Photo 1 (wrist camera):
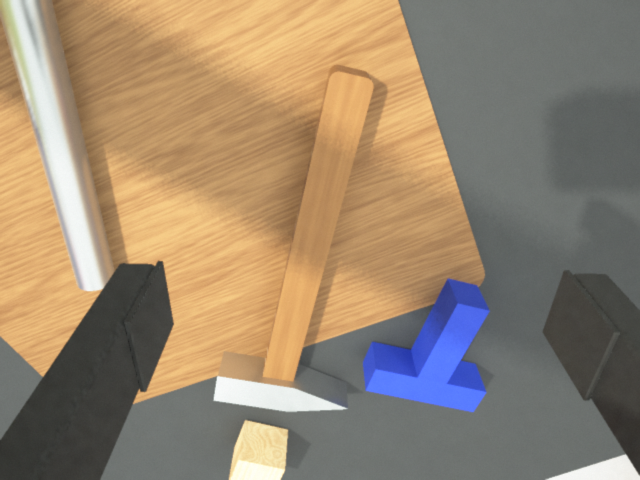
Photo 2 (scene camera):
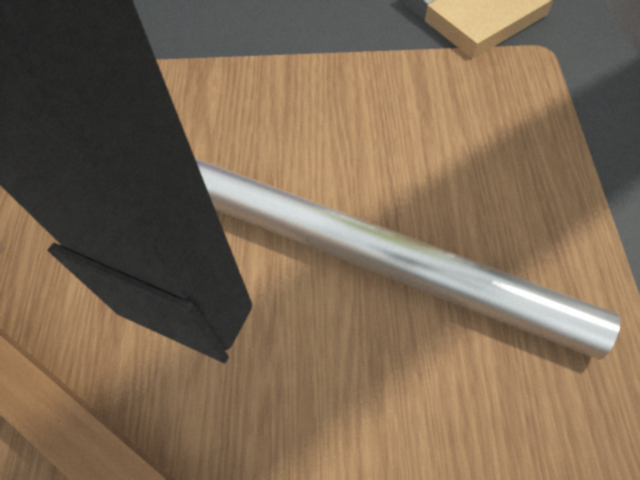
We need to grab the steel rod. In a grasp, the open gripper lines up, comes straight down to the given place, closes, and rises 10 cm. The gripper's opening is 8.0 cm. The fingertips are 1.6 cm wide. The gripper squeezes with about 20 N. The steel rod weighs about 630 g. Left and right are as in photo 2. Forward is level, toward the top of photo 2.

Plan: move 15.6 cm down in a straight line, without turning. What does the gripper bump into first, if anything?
Nothing
